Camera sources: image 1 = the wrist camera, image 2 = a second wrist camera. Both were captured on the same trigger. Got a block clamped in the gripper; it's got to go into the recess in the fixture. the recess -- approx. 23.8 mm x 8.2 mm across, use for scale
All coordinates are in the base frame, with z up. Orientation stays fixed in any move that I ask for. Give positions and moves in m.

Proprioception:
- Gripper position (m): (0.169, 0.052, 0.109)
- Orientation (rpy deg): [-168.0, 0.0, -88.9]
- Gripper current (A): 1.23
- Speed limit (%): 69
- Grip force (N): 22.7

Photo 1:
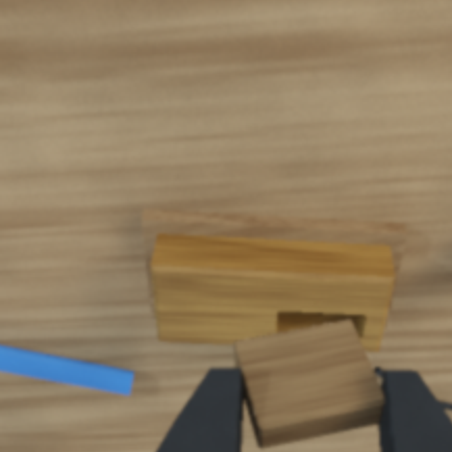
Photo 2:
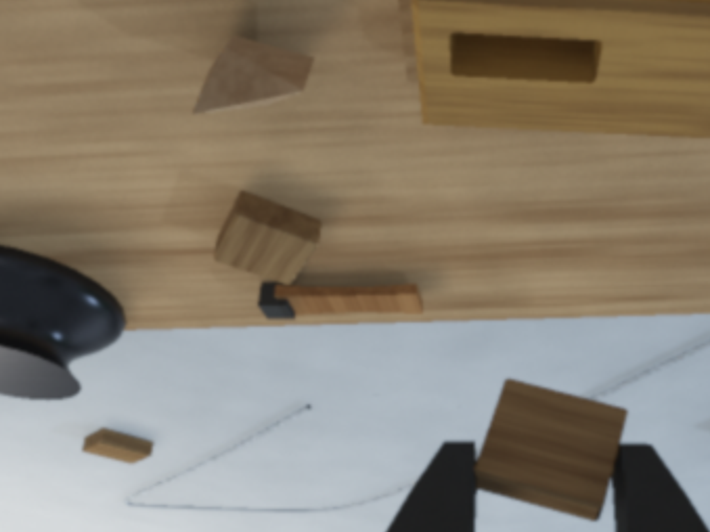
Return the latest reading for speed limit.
69%
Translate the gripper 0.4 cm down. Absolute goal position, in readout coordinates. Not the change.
(0.169, 0.052, 0.105)
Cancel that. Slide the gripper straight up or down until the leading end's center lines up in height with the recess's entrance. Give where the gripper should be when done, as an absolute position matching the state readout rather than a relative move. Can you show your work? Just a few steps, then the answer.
Now at (0.169, 0.052, 0.109)
Move by (0.000, 0.000, -0.044)
x: 0.169 + 0.000 = 0.169
y: 0.052 + 0.000 = 0.052
z: 0.109 - 0.044 = 0.065
Answer: (0.169, 0.052, 0.065)
